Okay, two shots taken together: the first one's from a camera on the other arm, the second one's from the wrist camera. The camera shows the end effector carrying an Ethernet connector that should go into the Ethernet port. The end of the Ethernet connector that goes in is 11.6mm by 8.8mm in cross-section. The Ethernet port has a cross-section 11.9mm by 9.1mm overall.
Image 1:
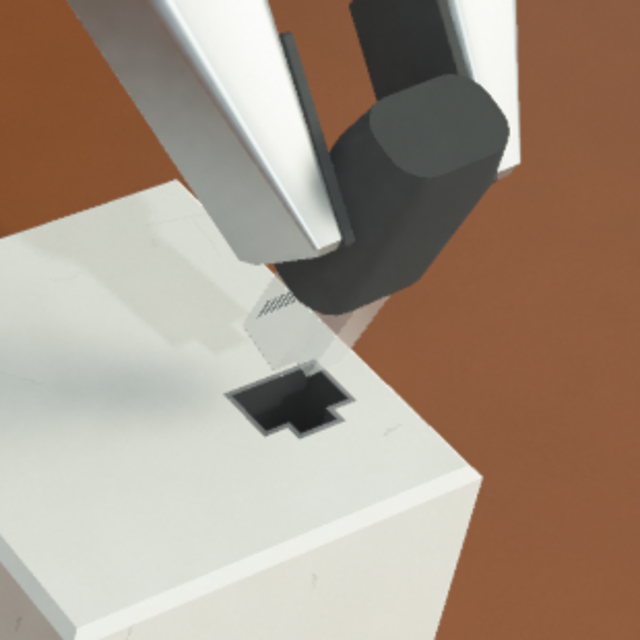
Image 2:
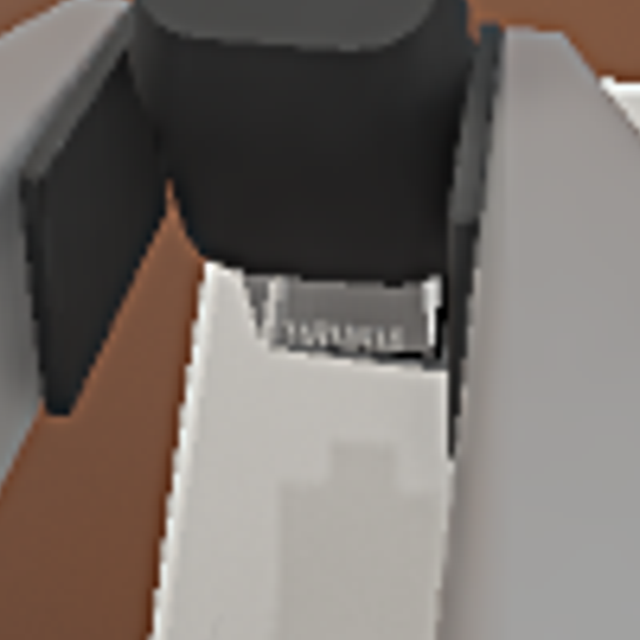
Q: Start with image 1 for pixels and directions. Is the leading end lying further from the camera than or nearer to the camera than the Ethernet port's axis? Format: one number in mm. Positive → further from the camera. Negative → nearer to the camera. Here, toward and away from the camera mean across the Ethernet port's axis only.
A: 0.7
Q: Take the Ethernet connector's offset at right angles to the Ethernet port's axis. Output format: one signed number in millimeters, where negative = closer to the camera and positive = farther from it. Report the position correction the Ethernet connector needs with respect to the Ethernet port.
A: -0.7
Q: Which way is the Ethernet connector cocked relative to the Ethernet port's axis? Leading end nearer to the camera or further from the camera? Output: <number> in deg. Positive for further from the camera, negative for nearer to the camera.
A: 14
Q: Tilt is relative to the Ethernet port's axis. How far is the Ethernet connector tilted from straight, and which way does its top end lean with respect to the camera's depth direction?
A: 14 degrees, top end toward the camera
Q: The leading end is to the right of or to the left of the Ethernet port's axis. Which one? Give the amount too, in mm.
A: left, 0.8 mm
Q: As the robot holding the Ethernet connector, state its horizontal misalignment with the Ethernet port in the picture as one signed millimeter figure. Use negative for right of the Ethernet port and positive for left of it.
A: +0.8 mm
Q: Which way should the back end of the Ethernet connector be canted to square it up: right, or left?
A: It should be canted left.
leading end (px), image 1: (296, 332)
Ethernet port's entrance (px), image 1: (290, 397)
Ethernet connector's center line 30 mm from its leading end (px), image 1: (403, 177)
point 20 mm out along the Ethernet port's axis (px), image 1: (317, 263)
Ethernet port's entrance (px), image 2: (366, 307)
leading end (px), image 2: (351, 307)
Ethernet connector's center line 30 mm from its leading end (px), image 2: (304, 64)
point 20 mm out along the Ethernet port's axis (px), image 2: (333, 272)
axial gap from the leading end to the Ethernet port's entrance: 9.2 mm
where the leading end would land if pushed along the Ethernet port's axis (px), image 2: (365, 321)
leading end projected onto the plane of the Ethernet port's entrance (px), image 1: (284, 392)
